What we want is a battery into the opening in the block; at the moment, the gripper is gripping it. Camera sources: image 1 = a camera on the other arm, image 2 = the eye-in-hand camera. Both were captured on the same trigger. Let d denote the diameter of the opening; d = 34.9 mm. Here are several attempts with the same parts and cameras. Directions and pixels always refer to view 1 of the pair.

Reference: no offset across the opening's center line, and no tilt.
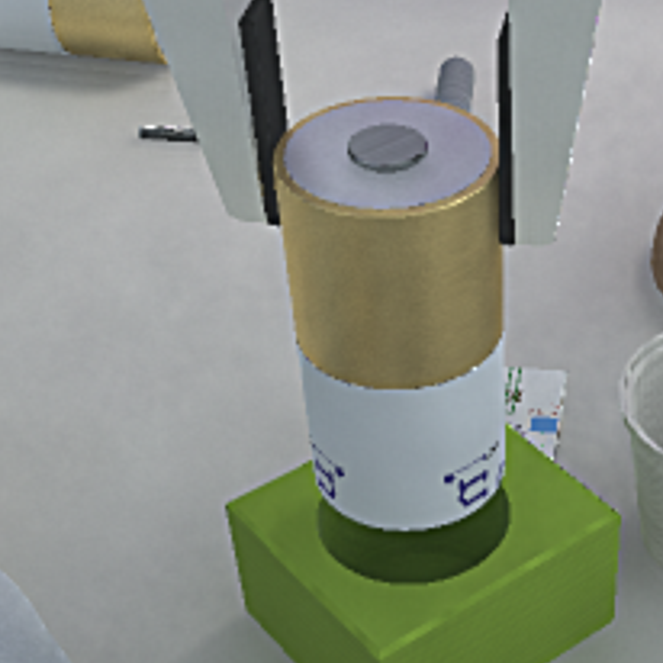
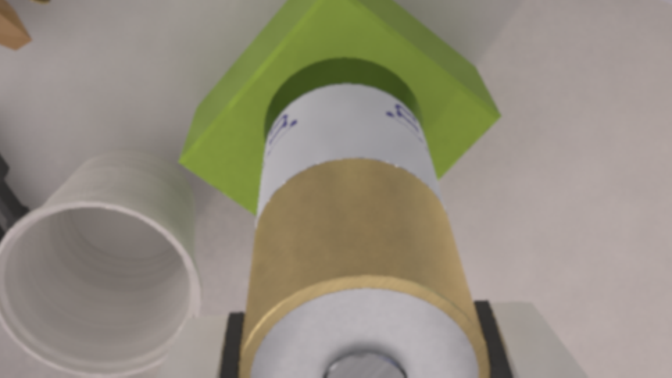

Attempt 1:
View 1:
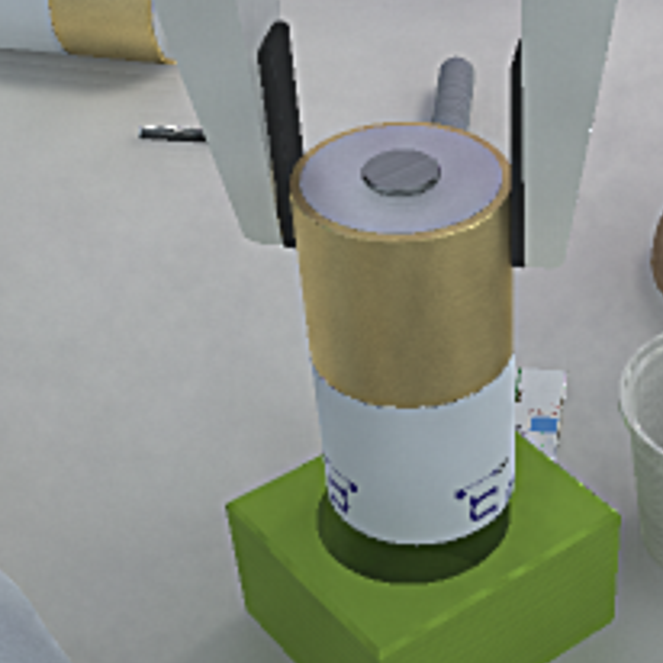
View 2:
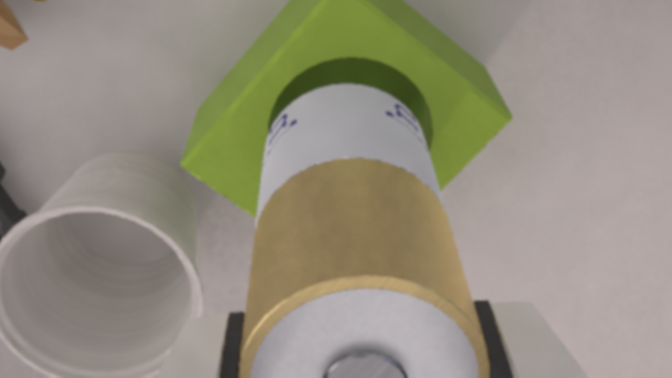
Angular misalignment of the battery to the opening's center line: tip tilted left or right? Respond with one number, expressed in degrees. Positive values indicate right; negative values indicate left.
0.0
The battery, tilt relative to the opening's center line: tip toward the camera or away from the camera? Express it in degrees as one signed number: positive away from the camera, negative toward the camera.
-0.1
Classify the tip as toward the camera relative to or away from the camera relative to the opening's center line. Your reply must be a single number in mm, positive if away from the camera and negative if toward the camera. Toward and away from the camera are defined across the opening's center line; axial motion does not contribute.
+2
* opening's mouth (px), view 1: (413, 513)

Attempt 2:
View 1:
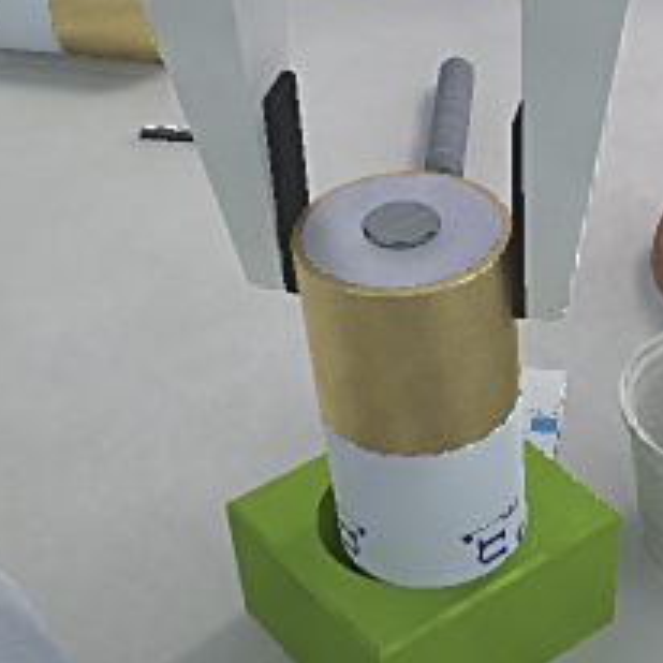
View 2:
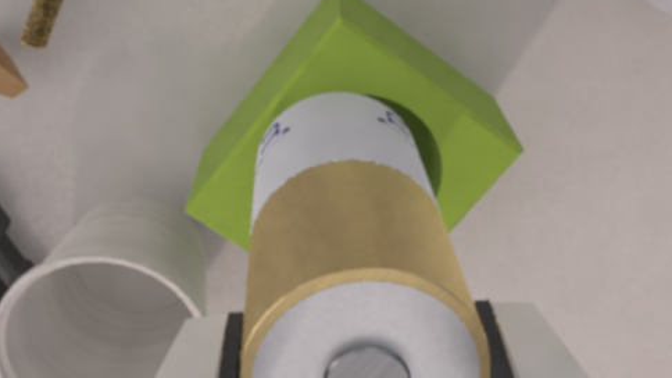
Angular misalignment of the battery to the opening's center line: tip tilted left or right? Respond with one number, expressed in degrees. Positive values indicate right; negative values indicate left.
+2.1
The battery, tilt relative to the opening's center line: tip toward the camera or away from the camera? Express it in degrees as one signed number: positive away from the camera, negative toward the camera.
-0.3
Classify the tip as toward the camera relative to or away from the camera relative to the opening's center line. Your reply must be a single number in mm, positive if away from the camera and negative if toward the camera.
-3
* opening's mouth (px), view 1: (413, 513)

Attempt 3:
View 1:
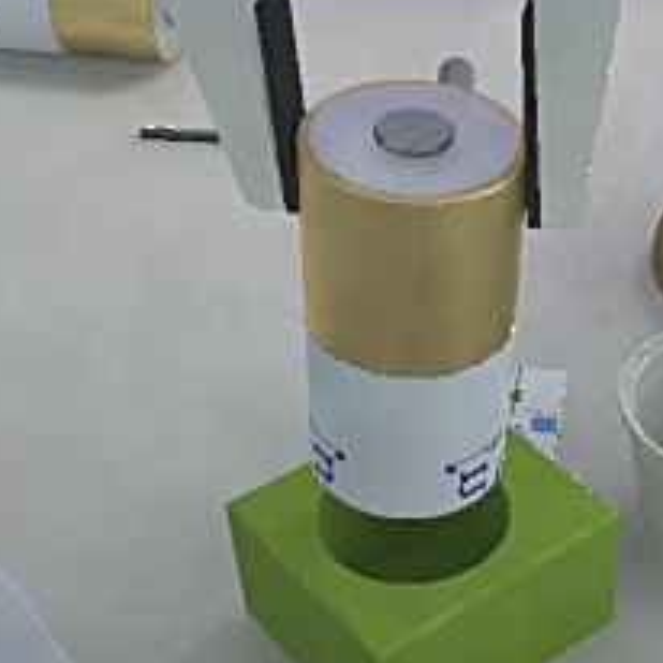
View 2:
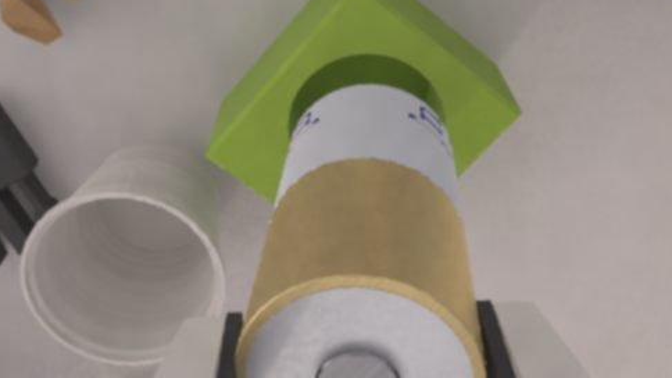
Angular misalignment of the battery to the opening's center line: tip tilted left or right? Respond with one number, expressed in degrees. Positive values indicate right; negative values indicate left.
-3.9
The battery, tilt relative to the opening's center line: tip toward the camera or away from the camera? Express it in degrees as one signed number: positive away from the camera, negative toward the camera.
+1.2
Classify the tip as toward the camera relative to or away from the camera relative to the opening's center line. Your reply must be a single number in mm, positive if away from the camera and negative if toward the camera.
0
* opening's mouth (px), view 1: (413, 513)

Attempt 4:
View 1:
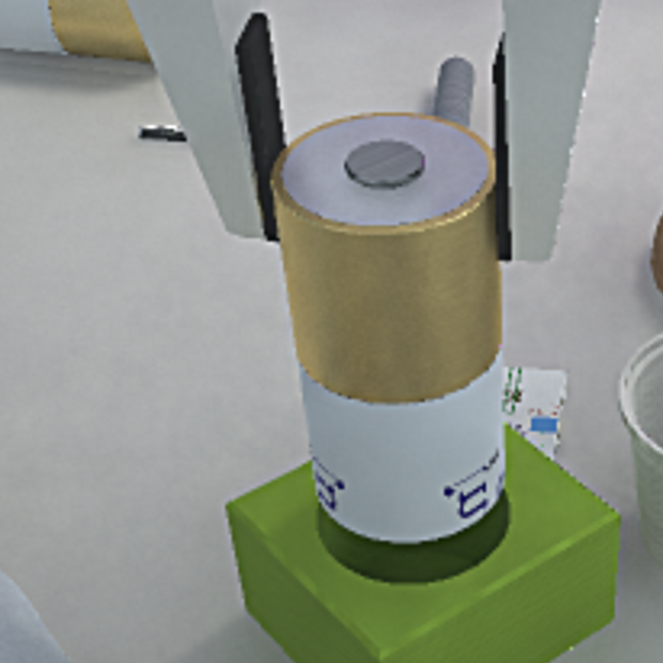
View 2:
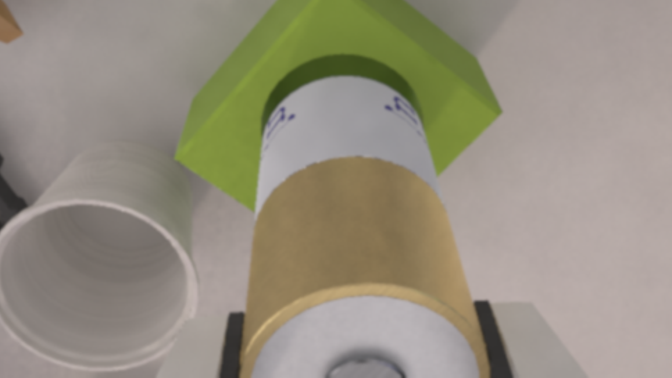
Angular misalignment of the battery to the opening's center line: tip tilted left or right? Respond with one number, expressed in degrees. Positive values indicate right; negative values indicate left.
+0.4
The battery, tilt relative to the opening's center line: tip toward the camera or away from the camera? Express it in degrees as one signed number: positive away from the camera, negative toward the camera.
+0.1
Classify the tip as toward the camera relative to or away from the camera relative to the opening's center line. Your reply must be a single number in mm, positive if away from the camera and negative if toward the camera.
0
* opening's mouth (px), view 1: (413, 513)

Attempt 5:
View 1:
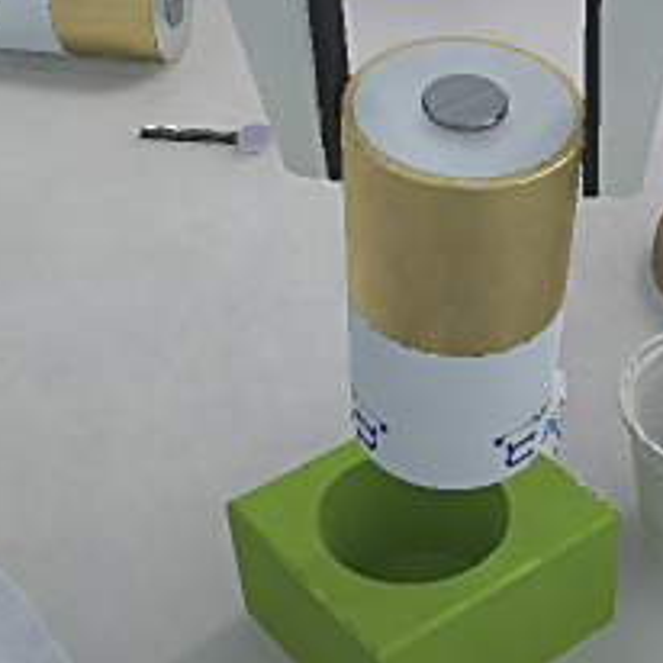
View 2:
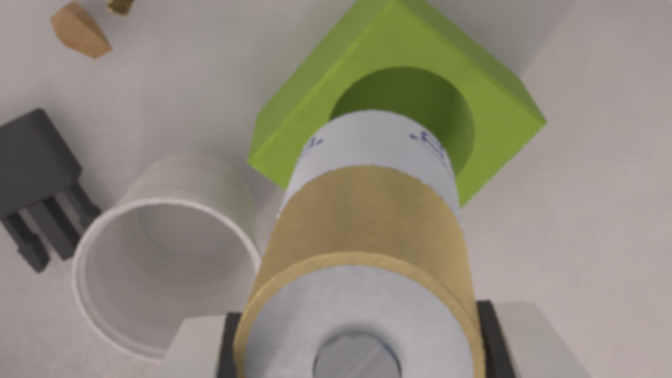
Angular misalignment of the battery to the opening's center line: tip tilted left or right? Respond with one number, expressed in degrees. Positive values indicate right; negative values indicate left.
-3.3
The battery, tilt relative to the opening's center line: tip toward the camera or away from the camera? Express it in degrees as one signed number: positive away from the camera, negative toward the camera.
+7.4
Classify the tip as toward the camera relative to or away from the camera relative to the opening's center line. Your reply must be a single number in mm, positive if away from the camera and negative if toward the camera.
-2
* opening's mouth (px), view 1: (413, 513)
